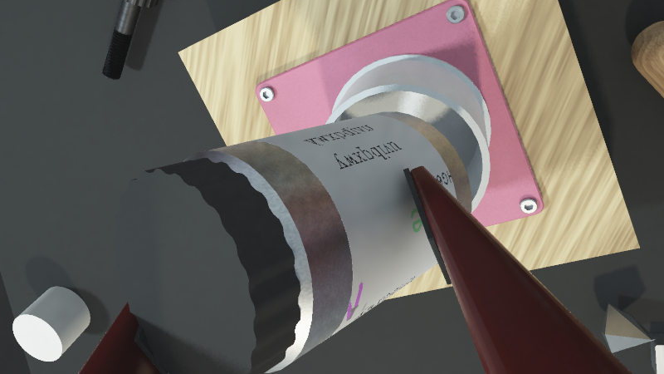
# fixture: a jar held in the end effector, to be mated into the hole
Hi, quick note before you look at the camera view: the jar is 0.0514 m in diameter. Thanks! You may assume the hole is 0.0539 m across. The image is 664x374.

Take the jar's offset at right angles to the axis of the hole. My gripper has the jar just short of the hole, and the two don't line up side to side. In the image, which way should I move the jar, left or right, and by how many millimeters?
Left, 1 mm
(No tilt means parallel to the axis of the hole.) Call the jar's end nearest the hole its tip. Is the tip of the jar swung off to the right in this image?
Yes.
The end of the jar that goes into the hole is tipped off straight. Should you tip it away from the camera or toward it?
toward
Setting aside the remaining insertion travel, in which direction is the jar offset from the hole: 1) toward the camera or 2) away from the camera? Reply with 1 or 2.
2
